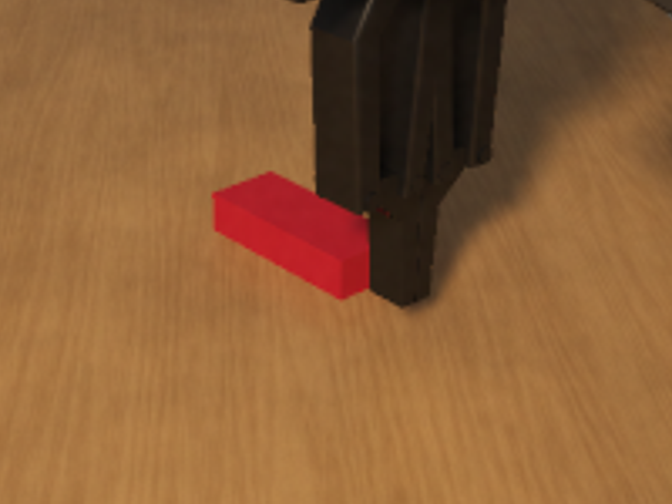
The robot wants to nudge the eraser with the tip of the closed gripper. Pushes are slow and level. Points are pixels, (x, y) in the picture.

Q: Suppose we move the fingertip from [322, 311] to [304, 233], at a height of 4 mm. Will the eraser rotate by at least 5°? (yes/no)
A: yes
